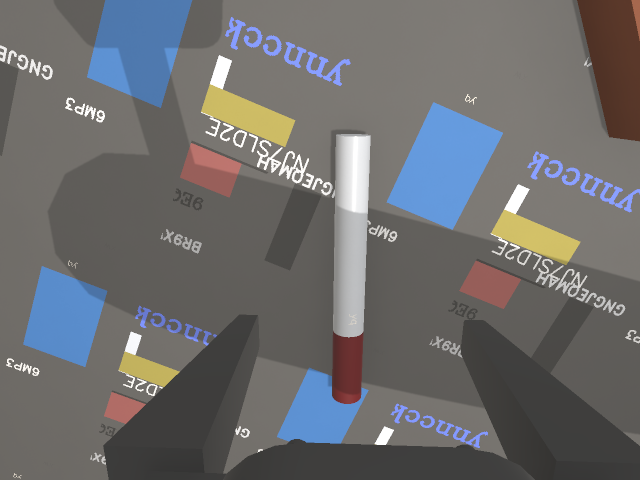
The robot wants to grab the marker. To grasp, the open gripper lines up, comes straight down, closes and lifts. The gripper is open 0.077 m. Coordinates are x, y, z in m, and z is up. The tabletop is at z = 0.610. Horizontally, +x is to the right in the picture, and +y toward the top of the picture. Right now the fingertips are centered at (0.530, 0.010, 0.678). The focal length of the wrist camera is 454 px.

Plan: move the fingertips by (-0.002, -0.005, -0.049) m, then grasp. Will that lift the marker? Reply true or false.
false

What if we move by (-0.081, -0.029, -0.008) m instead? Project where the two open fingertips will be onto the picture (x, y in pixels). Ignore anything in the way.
(74, 379) and (254, 384)

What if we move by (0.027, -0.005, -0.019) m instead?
(329, 322) and (513, 326)
